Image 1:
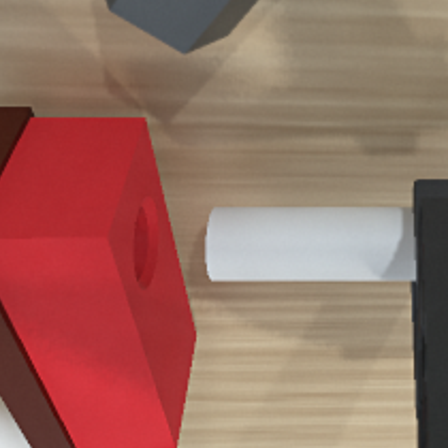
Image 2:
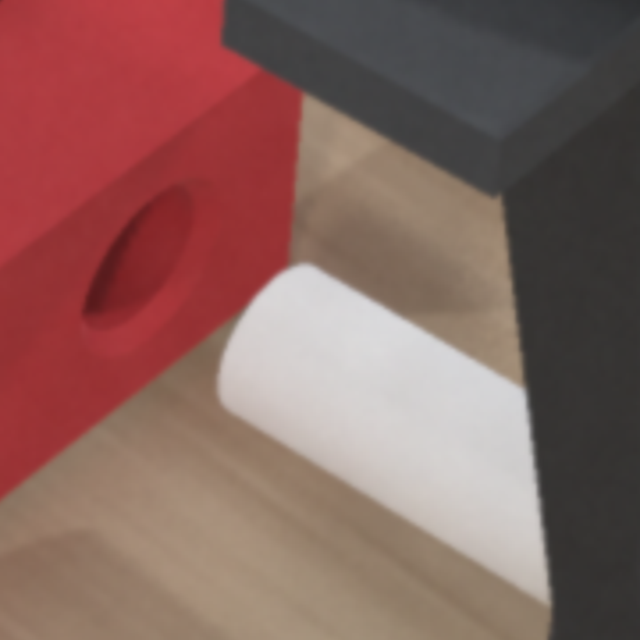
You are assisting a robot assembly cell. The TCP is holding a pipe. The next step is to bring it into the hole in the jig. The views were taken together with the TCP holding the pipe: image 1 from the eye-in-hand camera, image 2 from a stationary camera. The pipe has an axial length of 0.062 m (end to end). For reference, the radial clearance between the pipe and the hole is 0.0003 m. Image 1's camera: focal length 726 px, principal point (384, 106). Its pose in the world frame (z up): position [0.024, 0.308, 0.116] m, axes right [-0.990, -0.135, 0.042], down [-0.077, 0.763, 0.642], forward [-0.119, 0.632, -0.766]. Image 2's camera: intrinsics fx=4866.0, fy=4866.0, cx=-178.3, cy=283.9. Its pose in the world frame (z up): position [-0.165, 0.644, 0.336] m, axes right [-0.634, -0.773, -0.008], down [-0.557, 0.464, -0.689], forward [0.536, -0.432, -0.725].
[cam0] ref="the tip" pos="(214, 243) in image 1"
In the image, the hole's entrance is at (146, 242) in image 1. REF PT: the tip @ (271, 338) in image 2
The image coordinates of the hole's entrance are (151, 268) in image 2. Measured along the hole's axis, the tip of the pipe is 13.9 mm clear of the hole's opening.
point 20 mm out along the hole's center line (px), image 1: (245, 241)
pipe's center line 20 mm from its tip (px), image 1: (312, 243)
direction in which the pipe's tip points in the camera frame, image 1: [-1.00, 0.00, 0.00]
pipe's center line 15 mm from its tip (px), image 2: (405, 418)
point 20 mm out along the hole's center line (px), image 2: (320, 382)
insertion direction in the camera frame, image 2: [-0.71, -0.51, 0.49]
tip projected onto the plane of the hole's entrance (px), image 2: (155, 260)
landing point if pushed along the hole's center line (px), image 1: (145, 244)
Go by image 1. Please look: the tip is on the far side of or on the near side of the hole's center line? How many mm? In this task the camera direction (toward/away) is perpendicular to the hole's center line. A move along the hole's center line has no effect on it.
0.8 mm to the near side
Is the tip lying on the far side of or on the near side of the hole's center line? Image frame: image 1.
near side
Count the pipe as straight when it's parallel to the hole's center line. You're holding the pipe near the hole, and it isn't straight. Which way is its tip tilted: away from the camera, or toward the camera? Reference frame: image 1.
away
